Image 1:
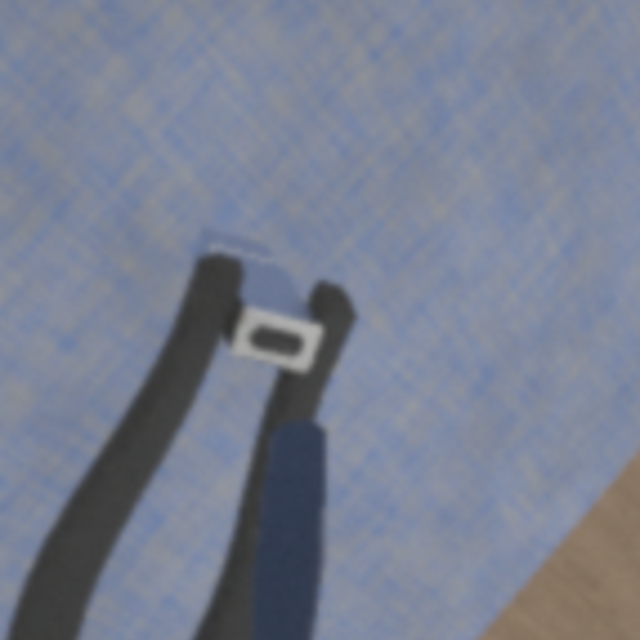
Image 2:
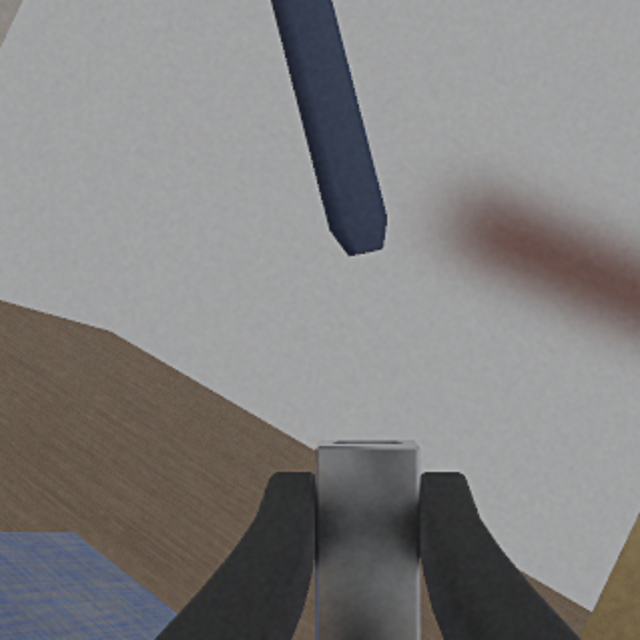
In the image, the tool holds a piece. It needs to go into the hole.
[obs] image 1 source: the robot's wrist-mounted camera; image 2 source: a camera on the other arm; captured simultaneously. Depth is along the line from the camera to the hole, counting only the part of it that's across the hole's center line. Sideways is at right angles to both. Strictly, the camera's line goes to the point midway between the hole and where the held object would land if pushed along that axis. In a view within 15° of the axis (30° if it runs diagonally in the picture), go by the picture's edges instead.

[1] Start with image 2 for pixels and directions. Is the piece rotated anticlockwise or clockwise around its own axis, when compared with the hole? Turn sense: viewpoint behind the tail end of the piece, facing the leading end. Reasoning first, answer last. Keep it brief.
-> Across its leading end, its midline runs from (349, 255) to (382, 249)
Matched to the hole, that would run from (347, 257) to (384, 247)
So it's rolled about 25° anticlockwise
Answer: anticlockwise
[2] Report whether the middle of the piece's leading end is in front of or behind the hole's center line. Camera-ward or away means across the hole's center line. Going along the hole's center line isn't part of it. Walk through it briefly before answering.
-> Image 2: leading end at (366, 252), hole at (367, 442)
Image 1: leading end at (300, 426), hole at (276, 341)
Let g be the gap along the axis, d the offset away from image 2's camera, and s the offset to the right in image 2
s ≈ -0.2 mm
In image 2 it looks 25.9 mm out along the axis: 0.99 g + 0.1 d = 25.9
In image 1 it looks -3.3 mm across the axis (right is positive): 0.71 d + 0.7 s = -3.3
Solving: g = 26.6 mm, d = -4.5 mm
Answer: in front
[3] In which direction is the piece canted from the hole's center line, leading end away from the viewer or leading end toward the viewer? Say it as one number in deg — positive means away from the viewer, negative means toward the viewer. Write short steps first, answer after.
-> If it were straight, the piece would be seen about 97° from end-on
It's seen about 95° from end-on
Its tail end leans 97 - 95 = 2° toward the viewer, so its leading end points away from the viewer
Answer: 2
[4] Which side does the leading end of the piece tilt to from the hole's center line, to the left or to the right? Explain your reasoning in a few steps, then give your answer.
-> Leading end at (366, 252)
30 mm back along its center line: (312, 41)
If it were straight, that would be at (366, 36)
The difference has a component of 53.8 px to the left
At about 7.27 px/mm, that's 53.8 / 7.27 = 7.4 mm
Its tail end leans asin(7.4 / 30) = 14° that way, so its leading end points to the right
Answer: right
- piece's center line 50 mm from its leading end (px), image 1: (287, 577)
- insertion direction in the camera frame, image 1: [-0.25, -0.41, 0.88]
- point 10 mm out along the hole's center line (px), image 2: (367, 372)
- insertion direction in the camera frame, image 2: [0.00, 1.00, -0.03]
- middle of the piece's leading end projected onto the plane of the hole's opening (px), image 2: (366, 445)
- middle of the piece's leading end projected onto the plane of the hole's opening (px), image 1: (267, 364)
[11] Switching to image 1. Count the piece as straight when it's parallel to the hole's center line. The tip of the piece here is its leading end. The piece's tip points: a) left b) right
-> b
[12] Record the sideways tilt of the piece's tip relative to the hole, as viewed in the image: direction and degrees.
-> Right, 11°
